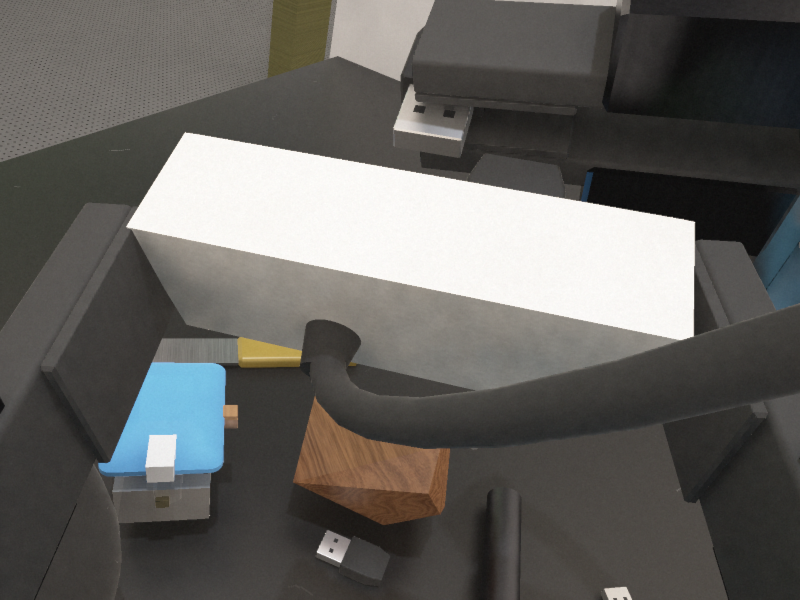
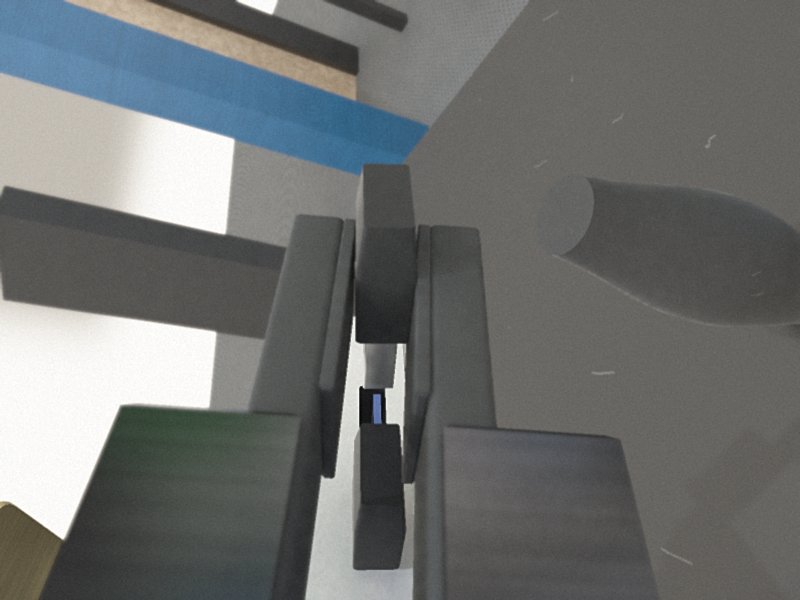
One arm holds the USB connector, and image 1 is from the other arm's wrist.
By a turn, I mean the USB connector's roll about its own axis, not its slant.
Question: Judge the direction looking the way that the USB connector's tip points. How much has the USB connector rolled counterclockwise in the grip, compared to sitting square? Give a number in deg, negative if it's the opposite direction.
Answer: 5
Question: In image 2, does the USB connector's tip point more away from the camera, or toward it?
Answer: away
